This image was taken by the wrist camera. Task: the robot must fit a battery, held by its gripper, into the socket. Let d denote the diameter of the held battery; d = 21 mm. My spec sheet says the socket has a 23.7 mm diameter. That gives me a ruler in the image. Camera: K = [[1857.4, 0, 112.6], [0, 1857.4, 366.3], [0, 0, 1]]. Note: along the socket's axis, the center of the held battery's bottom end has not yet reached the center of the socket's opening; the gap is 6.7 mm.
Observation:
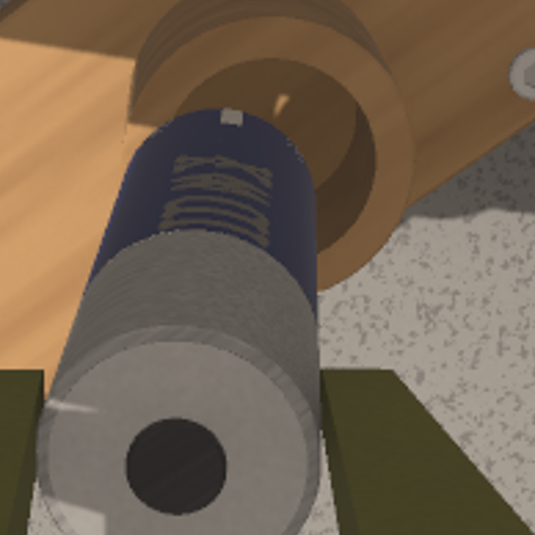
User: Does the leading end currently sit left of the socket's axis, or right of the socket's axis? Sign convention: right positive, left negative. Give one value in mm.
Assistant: -6
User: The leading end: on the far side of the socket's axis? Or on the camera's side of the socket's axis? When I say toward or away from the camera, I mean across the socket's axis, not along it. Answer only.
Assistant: Far side
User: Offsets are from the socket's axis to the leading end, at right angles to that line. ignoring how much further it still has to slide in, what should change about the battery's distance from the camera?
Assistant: make it closer
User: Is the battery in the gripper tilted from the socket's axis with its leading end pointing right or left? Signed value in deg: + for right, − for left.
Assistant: 3.5
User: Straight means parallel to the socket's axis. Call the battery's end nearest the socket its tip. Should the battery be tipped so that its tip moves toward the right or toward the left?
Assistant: Its tip should move toward the left.
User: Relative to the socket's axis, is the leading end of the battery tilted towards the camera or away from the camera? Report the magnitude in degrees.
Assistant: Away, 0.8°
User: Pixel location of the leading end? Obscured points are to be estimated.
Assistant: (217, 203)
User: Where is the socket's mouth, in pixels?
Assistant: (268, 164)
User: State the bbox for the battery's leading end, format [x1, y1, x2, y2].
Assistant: [120, 107, 315, 295]
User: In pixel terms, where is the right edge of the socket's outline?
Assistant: (375, 150)
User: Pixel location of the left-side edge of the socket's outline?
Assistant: (162, 178)
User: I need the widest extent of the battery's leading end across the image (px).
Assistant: 195 px
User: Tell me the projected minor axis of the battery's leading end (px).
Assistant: 187 px
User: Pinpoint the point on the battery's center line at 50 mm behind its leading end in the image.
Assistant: (191, 366)
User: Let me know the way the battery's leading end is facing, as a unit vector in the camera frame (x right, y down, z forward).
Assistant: [0.09, -0.35, 0.93]
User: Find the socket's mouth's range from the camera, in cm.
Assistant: 20.7 cm
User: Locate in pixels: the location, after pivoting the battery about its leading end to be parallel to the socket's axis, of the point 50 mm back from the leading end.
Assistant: (229, 370)
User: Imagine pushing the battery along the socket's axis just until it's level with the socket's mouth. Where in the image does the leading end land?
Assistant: (216, 186)
